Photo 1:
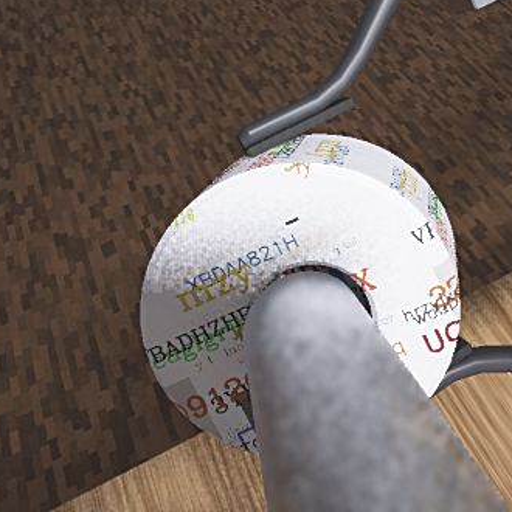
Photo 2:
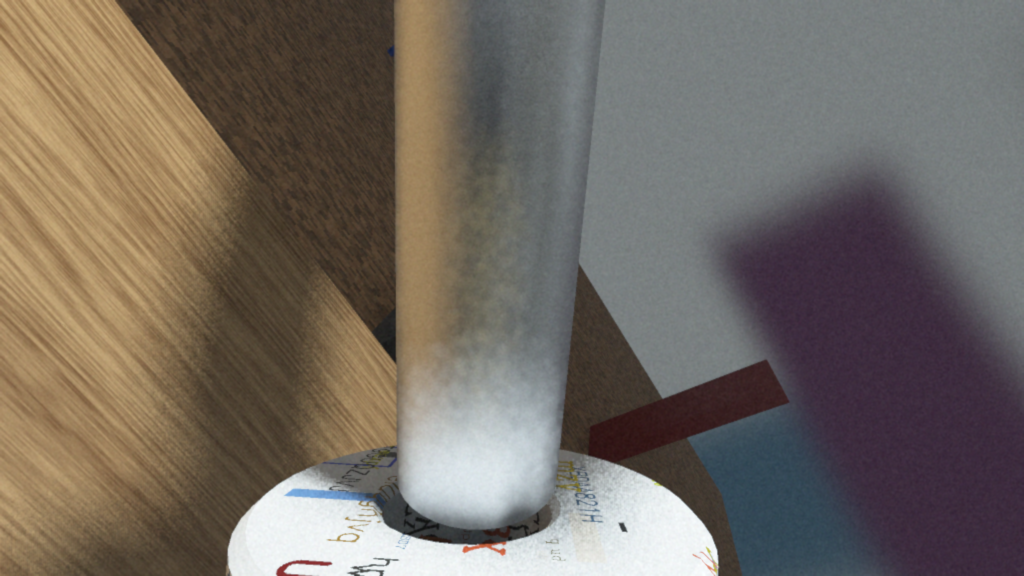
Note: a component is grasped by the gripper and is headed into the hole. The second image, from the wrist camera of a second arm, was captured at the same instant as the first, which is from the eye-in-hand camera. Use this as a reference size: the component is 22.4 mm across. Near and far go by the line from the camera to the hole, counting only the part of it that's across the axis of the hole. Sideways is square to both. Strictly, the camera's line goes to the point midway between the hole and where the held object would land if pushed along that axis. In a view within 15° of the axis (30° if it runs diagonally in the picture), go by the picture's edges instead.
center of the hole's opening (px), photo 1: [311, 323]
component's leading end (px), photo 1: [303, 329]
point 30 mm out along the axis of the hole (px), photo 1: [281, 412]
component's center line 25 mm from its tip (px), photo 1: [322, 375]
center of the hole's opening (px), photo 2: [468, 500]
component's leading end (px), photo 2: [477, 469]
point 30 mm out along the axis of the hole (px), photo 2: [479, 287]
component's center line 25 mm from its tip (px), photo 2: [485, 302]
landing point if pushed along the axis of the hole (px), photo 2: [476, 499]
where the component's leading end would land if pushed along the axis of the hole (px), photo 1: [307, 319]

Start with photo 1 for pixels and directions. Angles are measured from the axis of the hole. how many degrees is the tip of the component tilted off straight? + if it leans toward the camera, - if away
-14.4°

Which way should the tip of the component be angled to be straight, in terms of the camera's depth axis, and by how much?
Toward the camera, 14.4°

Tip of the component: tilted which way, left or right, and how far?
12.4° to the left

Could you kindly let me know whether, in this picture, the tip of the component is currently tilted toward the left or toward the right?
The tip is tilted toward the left.

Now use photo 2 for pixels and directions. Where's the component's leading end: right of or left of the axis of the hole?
right

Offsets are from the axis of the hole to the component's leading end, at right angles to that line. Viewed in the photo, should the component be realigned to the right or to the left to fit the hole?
Left
